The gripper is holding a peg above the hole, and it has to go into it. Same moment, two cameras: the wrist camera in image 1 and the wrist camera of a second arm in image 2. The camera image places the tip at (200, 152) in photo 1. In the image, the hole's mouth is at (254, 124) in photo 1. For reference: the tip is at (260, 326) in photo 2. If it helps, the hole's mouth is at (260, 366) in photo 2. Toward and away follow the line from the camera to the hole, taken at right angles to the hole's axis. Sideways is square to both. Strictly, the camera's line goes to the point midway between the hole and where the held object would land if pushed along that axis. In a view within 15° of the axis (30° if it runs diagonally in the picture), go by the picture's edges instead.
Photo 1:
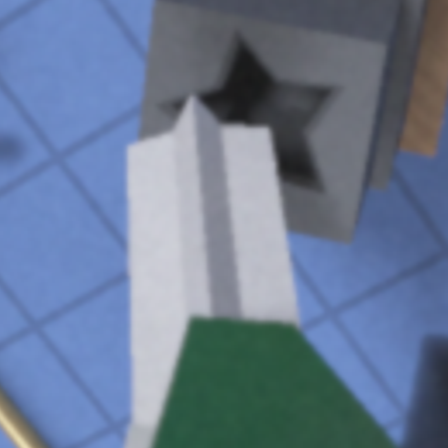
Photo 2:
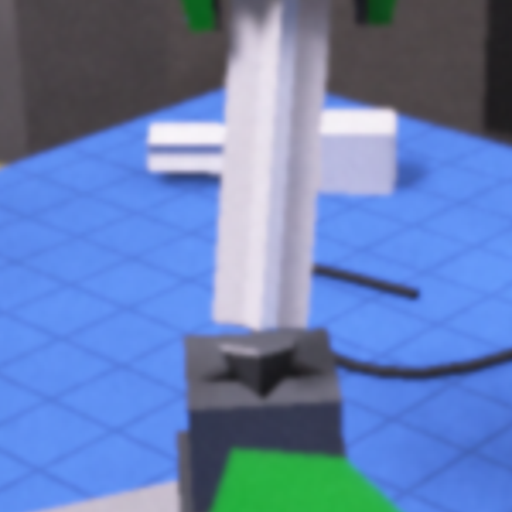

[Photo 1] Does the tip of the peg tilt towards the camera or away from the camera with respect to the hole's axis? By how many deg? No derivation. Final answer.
towards, 2°

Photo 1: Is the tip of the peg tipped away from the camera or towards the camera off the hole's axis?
towards
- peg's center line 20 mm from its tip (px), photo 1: (212, 280)
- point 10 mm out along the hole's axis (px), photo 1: (234, 166)

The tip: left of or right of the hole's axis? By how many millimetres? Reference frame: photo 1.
left, 3.4 mm

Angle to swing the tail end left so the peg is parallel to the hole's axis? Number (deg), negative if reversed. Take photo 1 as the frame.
17

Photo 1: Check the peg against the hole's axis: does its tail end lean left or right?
right
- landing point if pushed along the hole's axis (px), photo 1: (219, 118)

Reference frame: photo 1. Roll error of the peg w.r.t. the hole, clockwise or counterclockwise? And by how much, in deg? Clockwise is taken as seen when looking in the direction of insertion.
clockwise, 5°

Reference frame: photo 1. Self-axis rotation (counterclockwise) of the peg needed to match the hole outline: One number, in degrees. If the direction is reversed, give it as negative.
5
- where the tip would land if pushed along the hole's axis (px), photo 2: (262, 378)
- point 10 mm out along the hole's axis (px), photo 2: (258, 306)
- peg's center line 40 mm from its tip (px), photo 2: (279, 43)

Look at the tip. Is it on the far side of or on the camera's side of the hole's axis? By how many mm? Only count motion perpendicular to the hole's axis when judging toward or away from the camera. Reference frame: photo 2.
camera's side, 3.6 mm
